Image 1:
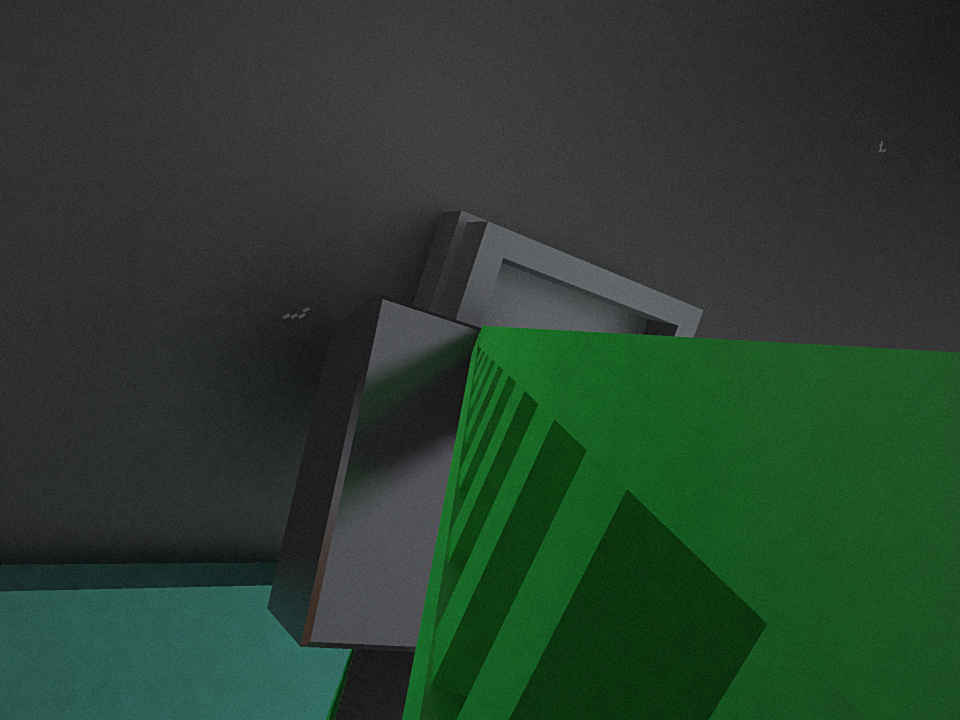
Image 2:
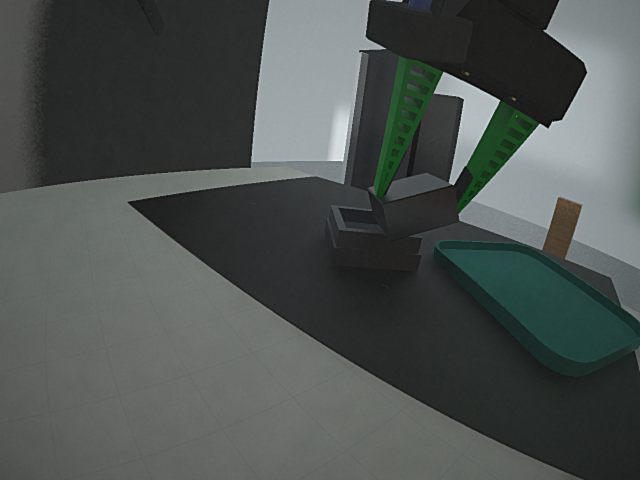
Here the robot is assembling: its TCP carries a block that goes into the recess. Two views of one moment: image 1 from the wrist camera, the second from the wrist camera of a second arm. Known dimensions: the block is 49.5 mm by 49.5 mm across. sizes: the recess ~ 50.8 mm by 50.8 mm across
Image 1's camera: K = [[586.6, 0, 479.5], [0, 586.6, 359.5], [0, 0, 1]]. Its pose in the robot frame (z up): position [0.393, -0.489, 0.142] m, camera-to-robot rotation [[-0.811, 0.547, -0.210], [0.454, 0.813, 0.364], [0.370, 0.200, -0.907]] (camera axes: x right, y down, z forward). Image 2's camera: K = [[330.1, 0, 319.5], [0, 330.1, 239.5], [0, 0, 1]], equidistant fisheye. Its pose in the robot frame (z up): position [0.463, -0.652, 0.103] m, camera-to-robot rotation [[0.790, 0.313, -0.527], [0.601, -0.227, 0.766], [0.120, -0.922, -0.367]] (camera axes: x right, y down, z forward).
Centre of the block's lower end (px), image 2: [414, 220]

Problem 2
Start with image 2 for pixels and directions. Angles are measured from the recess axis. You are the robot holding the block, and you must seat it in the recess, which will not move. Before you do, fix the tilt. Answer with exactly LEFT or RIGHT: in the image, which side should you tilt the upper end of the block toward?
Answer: RIGHT
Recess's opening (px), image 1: [561, 397]
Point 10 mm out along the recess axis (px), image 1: [583, 409]
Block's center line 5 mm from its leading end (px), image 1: [437, 482]
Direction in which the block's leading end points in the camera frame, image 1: [-0.49, 0.16, 0.86]
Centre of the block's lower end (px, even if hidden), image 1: [426, 482]
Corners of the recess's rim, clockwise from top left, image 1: [503, 257], [678, 325], [609, 514], [428, 479]
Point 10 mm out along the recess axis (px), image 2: [375, 208]

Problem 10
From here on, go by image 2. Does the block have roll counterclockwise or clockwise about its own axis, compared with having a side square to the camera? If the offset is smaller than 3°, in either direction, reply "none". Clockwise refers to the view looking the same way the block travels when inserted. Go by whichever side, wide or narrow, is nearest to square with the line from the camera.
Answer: Counterclockwise

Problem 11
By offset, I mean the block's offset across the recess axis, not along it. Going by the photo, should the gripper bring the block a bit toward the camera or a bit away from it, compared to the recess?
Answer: A bit away from the camera, 22 mm.
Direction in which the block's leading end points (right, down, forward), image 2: [0.26, 0.90, 0.35]
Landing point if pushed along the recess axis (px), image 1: [409, 459]
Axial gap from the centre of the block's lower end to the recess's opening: 12 mm
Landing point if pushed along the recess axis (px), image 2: [410, 236]
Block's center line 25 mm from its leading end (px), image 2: [407, 187]
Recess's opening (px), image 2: [373, 219]

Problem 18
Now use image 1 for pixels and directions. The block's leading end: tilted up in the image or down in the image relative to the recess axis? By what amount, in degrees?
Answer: Down, 20°

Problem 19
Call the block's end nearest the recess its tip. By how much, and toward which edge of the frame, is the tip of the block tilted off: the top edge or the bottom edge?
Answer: 20° toward the bottom edge
